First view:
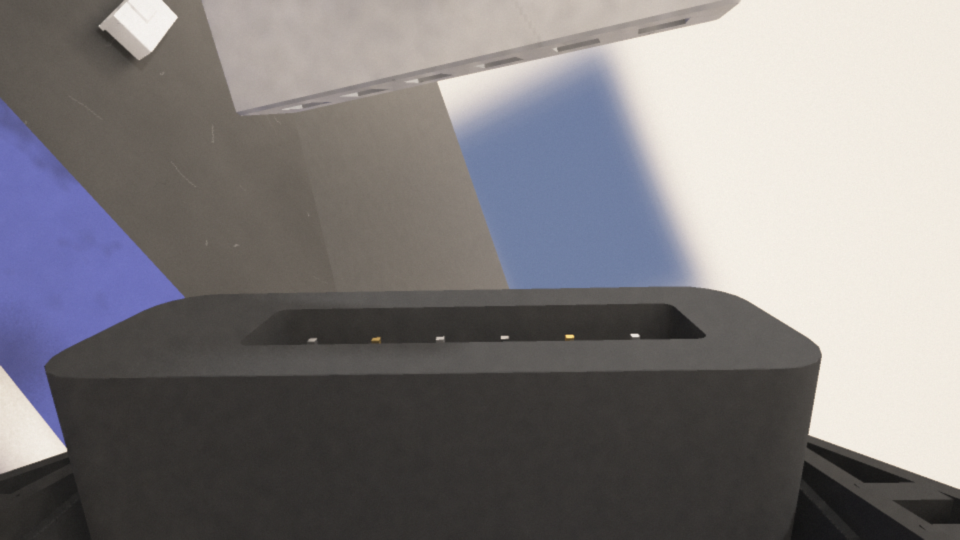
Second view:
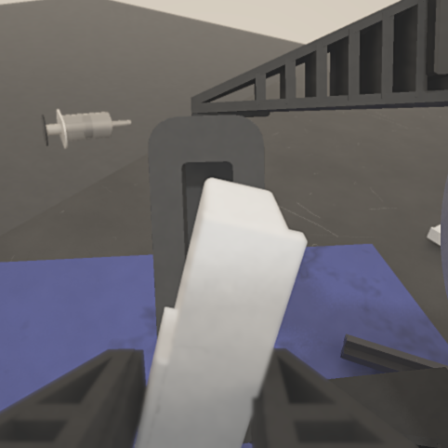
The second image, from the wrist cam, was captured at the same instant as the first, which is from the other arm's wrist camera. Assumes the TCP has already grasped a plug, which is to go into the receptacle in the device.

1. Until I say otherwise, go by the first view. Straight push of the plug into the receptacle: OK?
No. Tilt the plug's back end 9° right and 2° away from the camera, pivoting on its leading end. Turn it 15° counterclockwise, as seen from its back end. Then slide it straight in.
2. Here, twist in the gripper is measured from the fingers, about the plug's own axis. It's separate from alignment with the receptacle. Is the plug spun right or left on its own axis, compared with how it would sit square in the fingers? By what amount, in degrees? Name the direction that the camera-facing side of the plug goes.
15° left
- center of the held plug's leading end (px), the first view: (463, 70)
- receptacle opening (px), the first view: (472, 322)
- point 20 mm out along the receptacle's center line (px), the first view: (465, 92)
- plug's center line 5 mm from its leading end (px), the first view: (451, 2)
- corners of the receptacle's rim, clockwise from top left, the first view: (234, 345), (279, 309), (670, 303), (710, 338)
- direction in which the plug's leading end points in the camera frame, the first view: [0.18, 0.94, 0.29]
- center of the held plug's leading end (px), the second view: (204, 321)
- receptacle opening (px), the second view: (210, 271)
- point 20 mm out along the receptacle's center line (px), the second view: (203, 316)
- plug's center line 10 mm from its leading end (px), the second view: (202, 371)
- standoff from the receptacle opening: 21.6 mm
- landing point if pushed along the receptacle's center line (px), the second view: (211, 271)
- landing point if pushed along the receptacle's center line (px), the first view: (470, 323)
